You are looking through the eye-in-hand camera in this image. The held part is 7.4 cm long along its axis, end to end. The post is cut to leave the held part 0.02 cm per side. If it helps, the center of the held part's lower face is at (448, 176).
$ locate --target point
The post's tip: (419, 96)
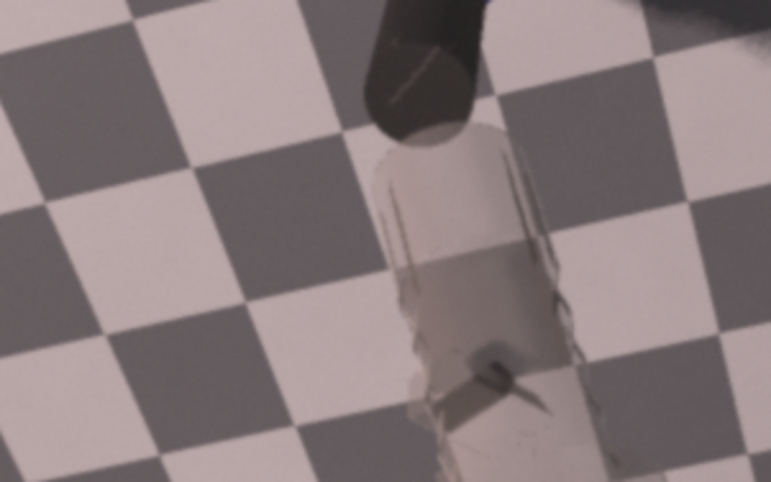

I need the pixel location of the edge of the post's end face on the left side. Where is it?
(364, 86)

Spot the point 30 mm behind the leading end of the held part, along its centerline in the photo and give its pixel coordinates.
(516, 417)

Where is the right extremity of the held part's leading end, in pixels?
(524, 172)

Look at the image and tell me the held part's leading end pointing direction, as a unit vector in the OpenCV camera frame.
[-0.24, -0.81, 0.54]

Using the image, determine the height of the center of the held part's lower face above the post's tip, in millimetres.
13 mm

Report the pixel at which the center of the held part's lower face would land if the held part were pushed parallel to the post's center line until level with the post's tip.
(456, 124)

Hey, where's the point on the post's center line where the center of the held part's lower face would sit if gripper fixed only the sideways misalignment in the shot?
(409, 147)

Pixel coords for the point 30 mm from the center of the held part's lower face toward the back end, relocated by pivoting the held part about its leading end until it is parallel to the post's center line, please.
(428, 323)

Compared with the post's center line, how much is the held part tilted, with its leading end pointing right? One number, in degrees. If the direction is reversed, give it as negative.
-18

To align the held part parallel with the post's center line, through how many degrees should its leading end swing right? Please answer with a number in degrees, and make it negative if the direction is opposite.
18

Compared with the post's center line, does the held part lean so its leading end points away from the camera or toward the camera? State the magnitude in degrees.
toward, 21°

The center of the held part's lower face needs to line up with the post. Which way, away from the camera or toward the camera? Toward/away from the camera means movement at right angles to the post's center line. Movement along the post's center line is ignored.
toward

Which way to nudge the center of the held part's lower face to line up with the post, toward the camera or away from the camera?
toward
